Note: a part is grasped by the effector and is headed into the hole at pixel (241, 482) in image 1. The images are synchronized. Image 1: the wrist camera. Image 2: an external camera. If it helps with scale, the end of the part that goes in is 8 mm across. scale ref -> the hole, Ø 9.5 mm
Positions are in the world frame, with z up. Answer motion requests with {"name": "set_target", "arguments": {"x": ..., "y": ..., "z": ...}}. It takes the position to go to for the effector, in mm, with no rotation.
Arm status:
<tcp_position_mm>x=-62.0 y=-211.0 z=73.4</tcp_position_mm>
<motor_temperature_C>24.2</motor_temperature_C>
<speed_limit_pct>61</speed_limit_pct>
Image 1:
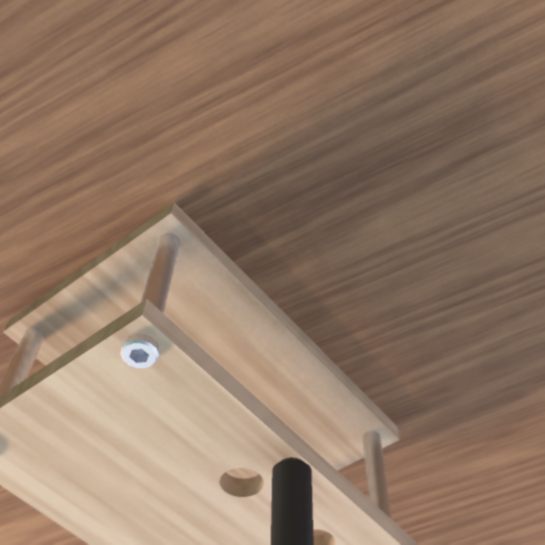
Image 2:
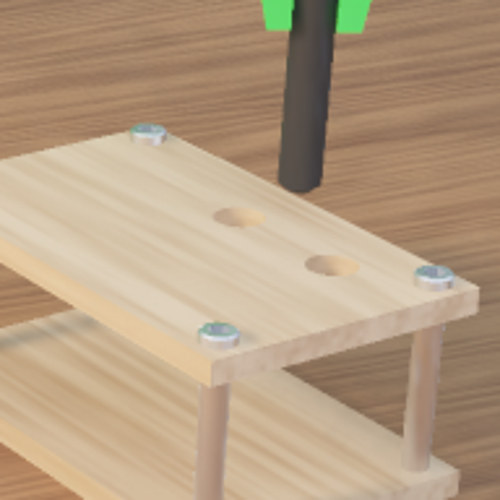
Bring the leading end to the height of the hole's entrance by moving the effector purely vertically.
{"name": "set_target", "arguments": {"x": -62.0, "y": -211.0, "z": 70.7}}
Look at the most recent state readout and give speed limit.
61%
